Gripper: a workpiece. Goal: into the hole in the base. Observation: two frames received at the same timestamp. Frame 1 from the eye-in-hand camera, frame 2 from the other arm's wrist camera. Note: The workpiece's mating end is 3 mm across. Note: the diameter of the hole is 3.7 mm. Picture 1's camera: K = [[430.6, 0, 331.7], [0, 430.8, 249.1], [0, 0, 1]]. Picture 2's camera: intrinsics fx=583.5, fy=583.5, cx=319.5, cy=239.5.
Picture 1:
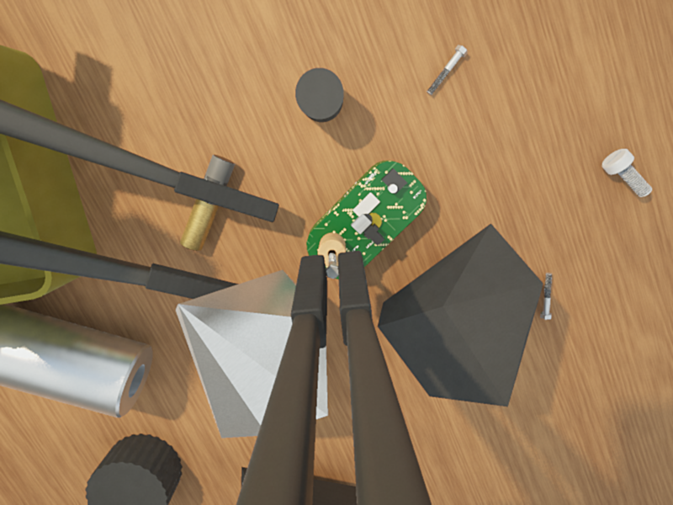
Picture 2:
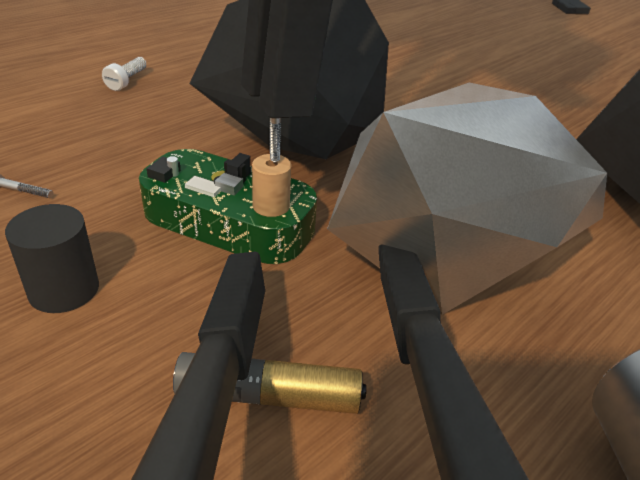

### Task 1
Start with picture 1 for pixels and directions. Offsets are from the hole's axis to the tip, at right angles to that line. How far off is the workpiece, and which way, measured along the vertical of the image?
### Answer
1.0 mm toward the bottom
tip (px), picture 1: (332, 256)
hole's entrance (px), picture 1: (332, 253)
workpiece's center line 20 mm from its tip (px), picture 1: (332, 270)
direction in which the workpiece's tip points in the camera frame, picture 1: [-0.01, -0.23, 0.97]
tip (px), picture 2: (274, 159)
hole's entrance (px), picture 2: (271, 163)
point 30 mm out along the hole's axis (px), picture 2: (272, 64)
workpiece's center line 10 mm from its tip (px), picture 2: (275, 128)
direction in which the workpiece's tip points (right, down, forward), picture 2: [-0.06, 0.79, 0.61]
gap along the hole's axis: 1.1 mm
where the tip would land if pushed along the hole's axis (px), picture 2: (274, 162)
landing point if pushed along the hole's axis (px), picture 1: (332, 256)

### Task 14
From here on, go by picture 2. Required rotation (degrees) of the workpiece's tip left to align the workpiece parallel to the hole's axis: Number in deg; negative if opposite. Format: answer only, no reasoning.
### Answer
0
